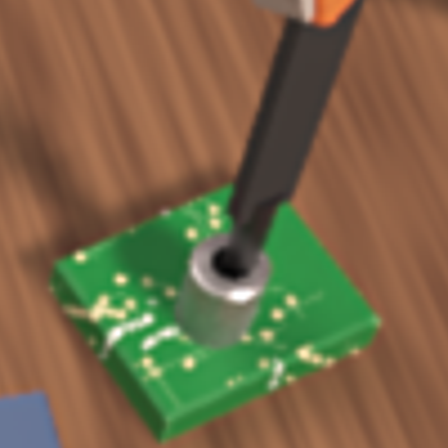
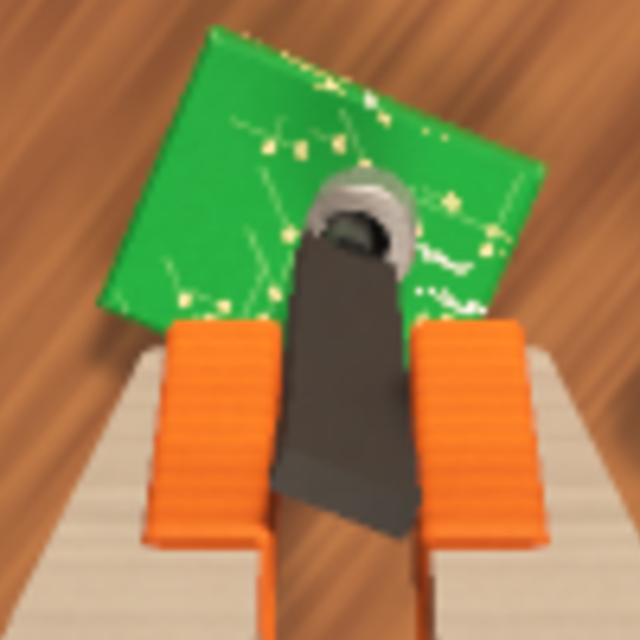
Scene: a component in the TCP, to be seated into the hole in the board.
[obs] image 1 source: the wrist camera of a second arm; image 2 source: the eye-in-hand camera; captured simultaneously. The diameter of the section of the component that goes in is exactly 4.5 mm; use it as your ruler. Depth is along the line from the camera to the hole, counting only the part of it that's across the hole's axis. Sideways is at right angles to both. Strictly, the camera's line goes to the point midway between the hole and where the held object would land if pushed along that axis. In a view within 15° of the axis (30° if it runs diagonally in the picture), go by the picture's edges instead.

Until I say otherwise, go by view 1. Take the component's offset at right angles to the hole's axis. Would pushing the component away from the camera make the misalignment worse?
Yes
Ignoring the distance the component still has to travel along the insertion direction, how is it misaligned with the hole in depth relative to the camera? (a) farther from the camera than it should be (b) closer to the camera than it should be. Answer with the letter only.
a
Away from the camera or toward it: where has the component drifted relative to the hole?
Away from it
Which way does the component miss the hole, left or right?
right
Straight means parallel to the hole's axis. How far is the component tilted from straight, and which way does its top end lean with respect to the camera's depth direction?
3 degrees, top end toward the camera
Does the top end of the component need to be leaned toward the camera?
No
